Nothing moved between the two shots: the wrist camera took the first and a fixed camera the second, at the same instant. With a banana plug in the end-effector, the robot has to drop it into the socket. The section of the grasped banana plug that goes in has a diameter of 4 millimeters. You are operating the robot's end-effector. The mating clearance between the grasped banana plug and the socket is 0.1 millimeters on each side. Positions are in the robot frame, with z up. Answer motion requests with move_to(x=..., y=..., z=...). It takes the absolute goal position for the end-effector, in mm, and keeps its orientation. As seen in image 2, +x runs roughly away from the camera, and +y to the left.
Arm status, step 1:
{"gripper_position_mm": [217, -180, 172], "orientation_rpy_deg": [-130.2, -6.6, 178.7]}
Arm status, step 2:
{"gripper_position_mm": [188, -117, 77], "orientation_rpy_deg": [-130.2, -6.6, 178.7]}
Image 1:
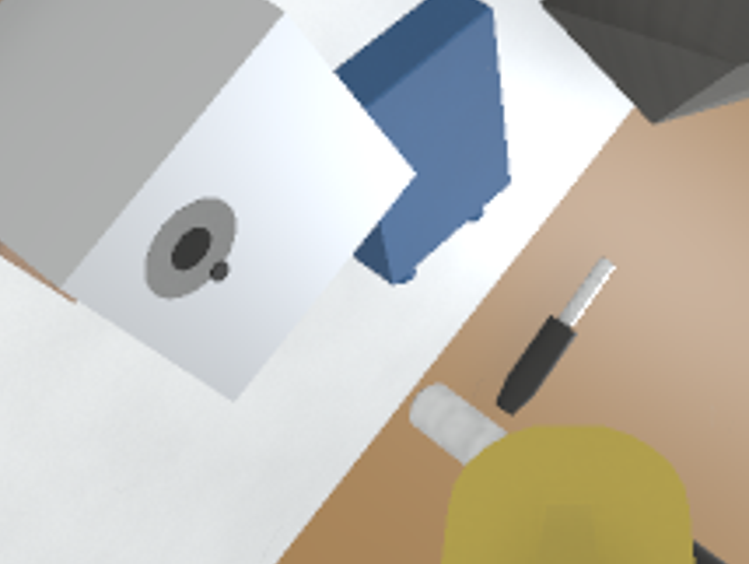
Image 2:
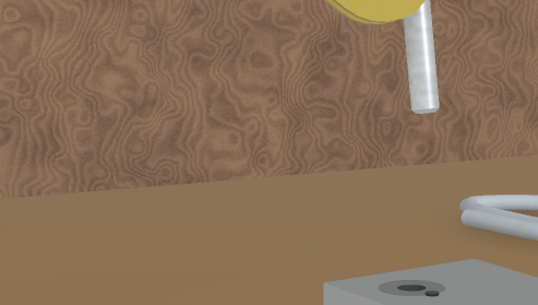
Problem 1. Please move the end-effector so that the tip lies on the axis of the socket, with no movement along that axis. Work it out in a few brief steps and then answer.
Now at [188, -117, 77]
Move by [0, 2, 0]
x: 188 + 0 = 188
y: -117 + 2 = -115
z: 77 + 0 = 77
So: move_to(x=188, y=-115, z=77)

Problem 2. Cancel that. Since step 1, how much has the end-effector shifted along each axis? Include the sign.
[-29, 63, -95]

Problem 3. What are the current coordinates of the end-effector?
[188, -117, 77]
